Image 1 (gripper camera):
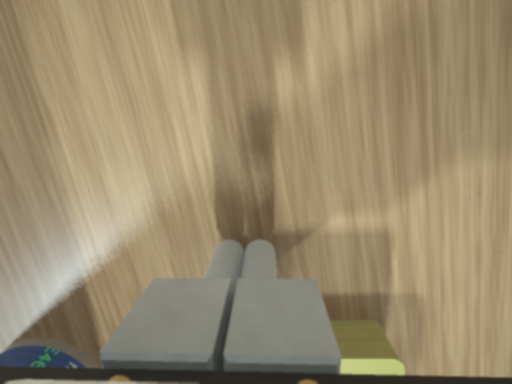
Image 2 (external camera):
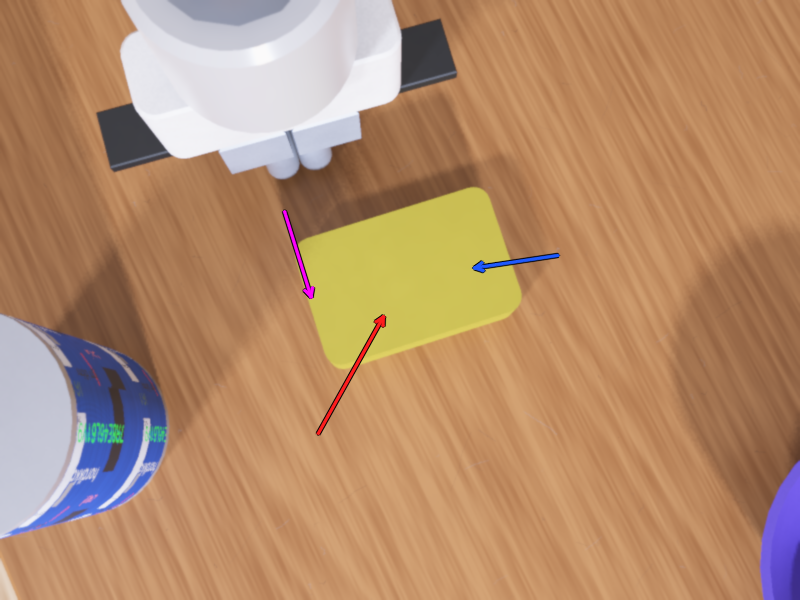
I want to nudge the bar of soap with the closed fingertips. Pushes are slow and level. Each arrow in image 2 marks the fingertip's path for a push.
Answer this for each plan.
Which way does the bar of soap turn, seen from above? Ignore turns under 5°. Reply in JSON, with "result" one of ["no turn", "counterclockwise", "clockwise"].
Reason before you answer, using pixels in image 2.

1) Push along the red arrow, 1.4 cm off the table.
Center of mass: [407, 279]
Path: [318, 433] to [383, 316]
Looking along the push, its line passes 0.1 cm left of the center of mass.
The fingertip meets that side 41° from head-on, so it slides along it, and the force ends up left of the center of mass.
That turns it clockwise.
Answer: {"result": "clockwise"}
